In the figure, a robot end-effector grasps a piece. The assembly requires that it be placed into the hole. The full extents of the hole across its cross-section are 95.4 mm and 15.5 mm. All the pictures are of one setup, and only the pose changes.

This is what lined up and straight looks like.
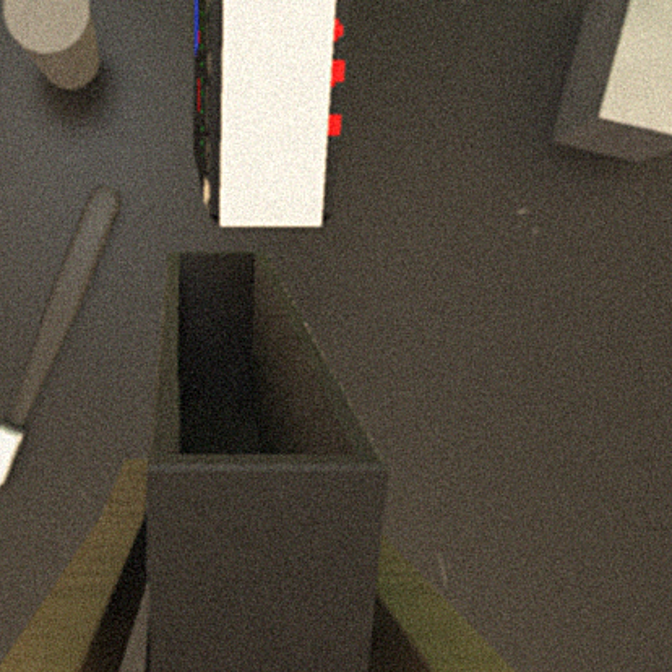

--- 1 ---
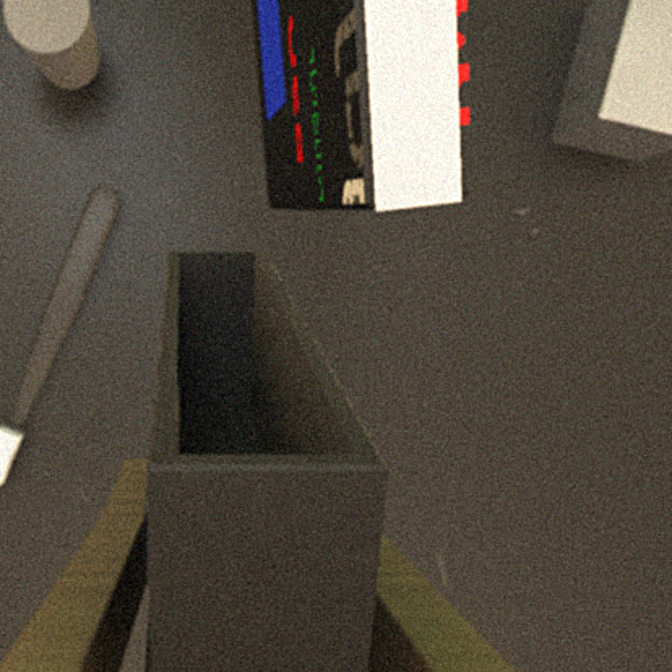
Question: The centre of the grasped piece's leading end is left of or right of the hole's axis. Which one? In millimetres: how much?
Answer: 14 mm right

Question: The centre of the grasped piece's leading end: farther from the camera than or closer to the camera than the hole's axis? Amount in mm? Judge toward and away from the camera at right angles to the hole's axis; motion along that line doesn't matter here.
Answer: 14 mm farther

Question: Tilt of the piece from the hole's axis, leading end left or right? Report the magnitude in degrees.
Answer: 7 degrees right

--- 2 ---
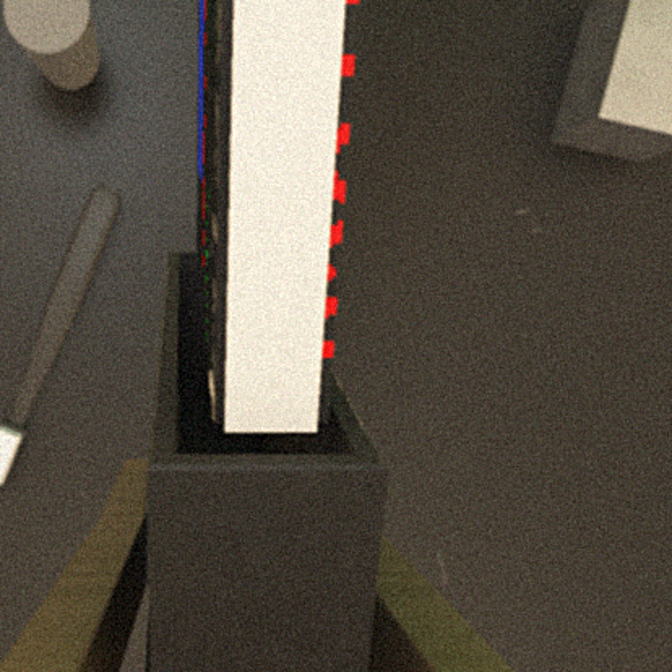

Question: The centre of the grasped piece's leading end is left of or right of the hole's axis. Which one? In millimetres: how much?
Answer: 1 mm right

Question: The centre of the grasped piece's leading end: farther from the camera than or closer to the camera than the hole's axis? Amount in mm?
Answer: 0 mm

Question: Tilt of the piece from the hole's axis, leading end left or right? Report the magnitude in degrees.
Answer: 0 degrees

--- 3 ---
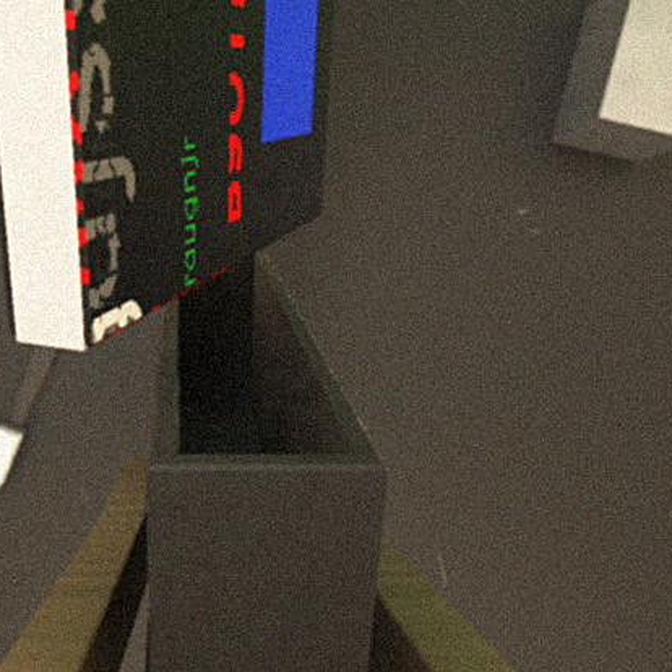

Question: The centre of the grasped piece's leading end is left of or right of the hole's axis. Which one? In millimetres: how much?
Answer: 3 mm left

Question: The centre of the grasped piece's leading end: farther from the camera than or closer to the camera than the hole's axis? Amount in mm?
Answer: 9 mm farther

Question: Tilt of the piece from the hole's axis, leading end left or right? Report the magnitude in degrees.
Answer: 0 degrees

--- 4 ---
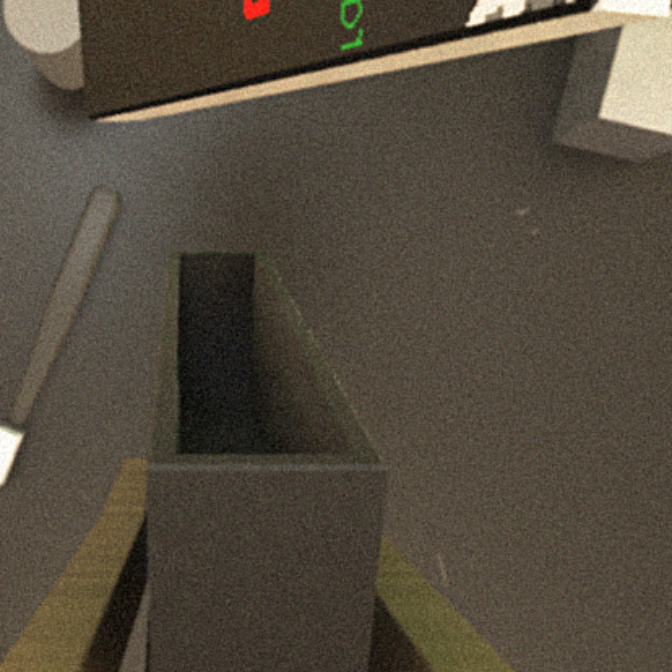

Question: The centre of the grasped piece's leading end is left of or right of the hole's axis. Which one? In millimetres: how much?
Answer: 4 mm right

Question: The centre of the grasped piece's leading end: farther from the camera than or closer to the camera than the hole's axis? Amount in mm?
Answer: 7 mm closer

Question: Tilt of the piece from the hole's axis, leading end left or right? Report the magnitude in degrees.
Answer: 3 degrees right

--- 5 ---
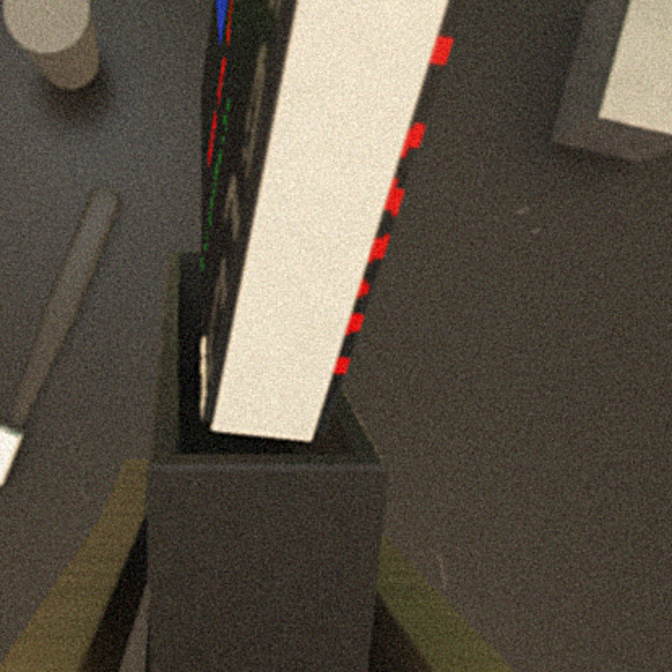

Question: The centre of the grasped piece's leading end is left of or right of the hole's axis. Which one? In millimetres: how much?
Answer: 1 mm right

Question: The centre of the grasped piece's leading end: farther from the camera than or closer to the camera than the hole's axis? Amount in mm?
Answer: 8 mm closer

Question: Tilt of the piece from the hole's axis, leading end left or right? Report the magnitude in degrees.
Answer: 8 degrees left

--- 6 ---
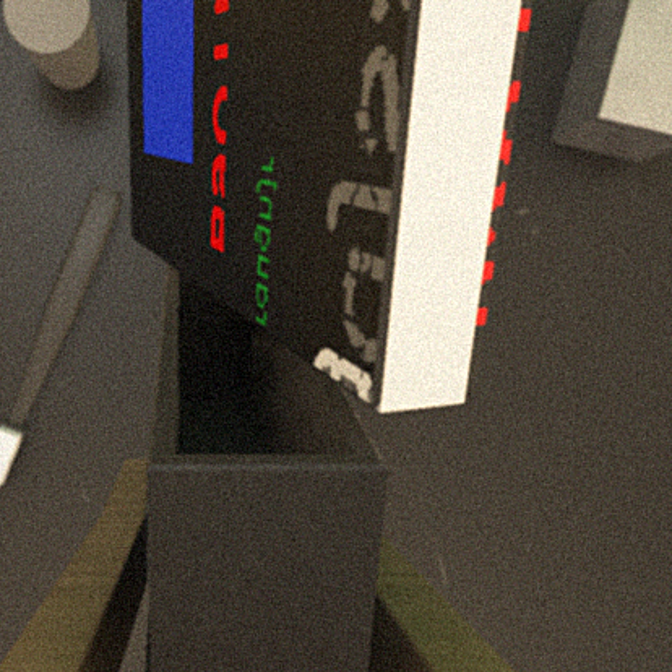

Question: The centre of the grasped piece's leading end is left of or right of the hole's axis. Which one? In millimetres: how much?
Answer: 1 mm right

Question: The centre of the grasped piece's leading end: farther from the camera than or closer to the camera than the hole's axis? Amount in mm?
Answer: 3 mm closer

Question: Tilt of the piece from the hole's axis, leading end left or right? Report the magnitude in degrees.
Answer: 0 degrees

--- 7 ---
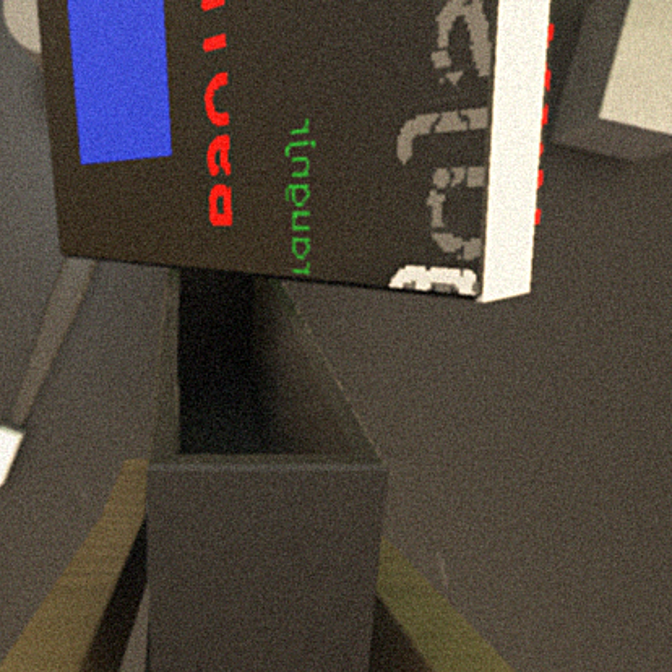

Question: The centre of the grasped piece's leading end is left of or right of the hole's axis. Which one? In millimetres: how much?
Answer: 1 mm left

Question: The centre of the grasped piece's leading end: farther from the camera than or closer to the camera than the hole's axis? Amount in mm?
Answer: 5 mm farther

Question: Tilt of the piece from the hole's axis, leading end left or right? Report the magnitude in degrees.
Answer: 3 degrees right
